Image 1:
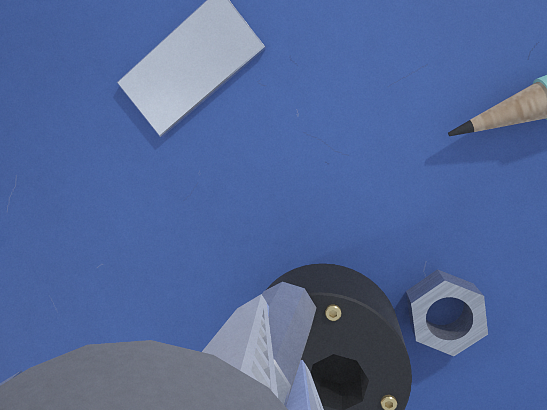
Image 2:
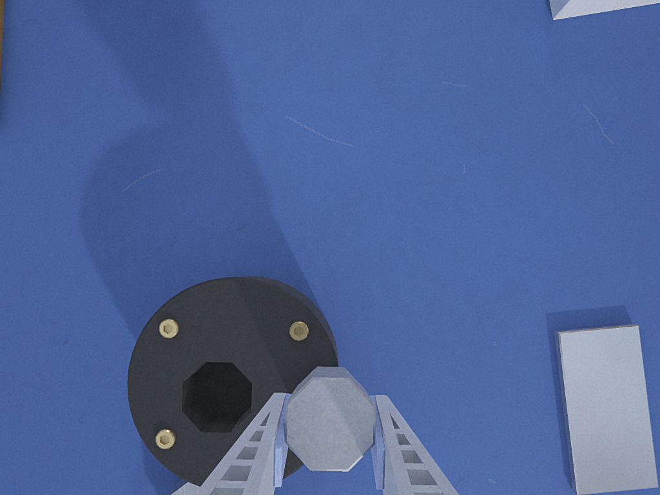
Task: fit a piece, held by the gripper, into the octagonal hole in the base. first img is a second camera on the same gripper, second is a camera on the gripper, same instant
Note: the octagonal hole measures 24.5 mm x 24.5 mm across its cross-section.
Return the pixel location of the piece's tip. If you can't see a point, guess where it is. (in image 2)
(329, 400)

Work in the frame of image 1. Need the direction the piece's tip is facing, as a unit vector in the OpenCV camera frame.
[0.23, -0.22, 0.95]

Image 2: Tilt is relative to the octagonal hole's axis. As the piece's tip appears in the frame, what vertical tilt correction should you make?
Tip tilted up

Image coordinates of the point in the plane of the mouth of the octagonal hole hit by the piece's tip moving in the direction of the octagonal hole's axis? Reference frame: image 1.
(288, 305)

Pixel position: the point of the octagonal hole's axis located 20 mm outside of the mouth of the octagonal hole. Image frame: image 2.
(204, 411)

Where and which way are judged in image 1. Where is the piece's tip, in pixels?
(287, 308)

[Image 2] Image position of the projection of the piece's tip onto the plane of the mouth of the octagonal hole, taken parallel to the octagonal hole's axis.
(330, 398)

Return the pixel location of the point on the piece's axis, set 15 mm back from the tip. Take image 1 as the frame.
(279, 325)

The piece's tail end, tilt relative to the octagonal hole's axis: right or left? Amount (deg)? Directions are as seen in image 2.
0 degrees

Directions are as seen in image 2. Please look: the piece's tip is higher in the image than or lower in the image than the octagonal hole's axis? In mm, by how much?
0 mm

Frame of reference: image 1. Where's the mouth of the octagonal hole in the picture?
(337, 382)

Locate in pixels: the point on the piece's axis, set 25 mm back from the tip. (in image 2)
(330, 409)

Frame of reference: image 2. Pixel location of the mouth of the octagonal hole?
(216, 397)

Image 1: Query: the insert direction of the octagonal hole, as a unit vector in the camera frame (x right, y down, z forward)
[0.13, -0.17, 0.98]
